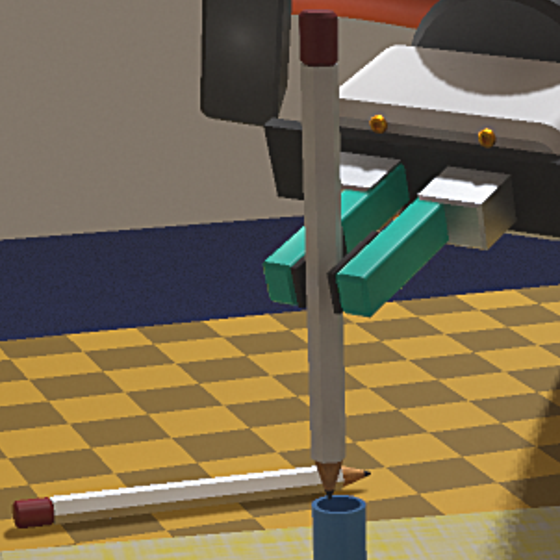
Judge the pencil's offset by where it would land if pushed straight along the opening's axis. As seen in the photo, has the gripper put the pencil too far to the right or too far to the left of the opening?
It has put it too far to the left.
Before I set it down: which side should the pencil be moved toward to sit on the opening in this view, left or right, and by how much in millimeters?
Right, 2 millimeters
